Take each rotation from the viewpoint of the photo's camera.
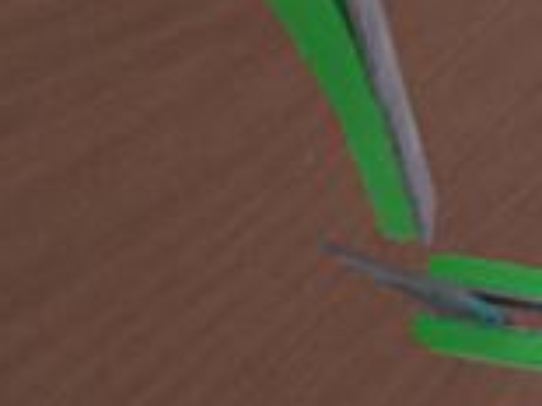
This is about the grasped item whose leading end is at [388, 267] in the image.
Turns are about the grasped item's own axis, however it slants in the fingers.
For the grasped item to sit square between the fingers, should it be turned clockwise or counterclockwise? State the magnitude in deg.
Counterclockwise, 12°
